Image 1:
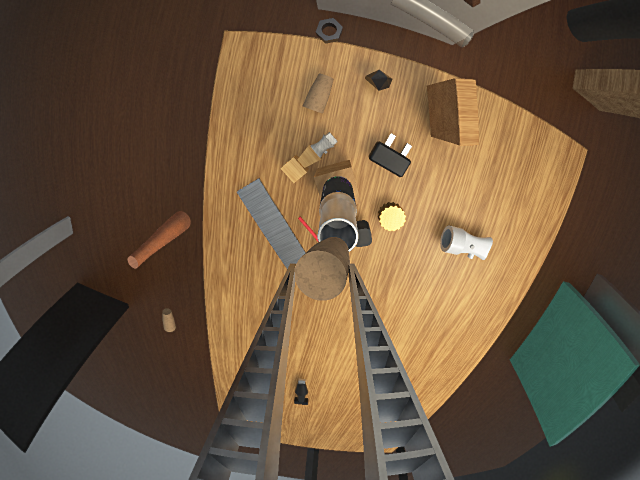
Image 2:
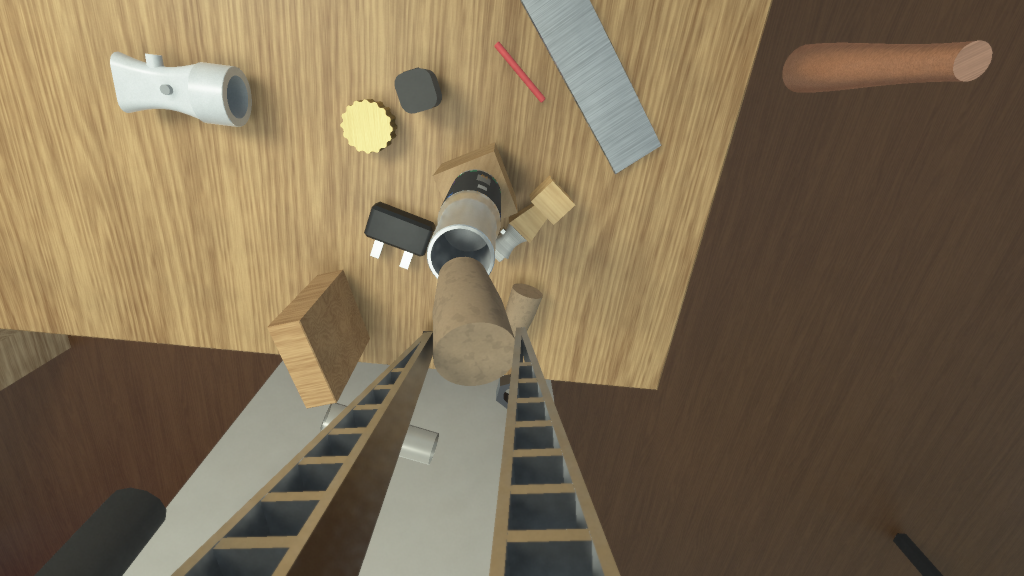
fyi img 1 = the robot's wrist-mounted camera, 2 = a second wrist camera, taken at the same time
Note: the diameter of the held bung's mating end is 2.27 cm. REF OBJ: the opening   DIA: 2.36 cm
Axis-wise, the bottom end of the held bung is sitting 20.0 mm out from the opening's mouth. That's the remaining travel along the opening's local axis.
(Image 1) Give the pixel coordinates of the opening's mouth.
(338, 237)
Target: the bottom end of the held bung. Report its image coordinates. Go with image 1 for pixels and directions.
(334, 251)
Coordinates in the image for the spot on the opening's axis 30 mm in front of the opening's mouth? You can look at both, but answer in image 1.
(337, 260)
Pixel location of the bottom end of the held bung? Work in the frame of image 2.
(462, 277)
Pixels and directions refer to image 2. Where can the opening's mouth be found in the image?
(460, 257)
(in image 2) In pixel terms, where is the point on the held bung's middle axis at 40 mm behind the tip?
(475, 353)
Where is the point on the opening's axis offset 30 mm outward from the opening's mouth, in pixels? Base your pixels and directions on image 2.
(453, 288)
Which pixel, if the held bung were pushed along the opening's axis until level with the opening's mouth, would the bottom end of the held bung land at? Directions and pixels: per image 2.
(466, 258)
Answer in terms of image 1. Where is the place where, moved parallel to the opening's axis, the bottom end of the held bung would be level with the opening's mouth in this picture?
(334, 236)
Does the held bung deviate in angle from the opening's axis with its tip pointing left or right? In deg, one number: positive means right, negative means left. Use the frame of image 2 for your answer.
-12
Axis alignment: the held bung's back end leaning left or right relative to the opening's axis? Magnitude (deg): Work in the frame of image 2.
Right, 12°
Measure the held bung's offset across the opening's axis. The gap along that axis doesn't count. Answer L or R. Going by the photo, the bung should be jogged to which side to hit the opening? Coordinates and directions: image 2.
L
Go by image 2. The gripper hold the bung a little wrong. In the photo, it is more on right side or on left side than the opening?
Right side
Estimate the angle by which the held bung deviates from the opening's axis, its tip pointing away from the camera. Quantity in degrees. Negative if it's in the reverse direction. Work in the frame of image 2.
-9
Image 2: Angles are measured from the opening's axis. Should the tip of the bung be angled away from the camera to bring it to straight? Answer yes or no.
yes
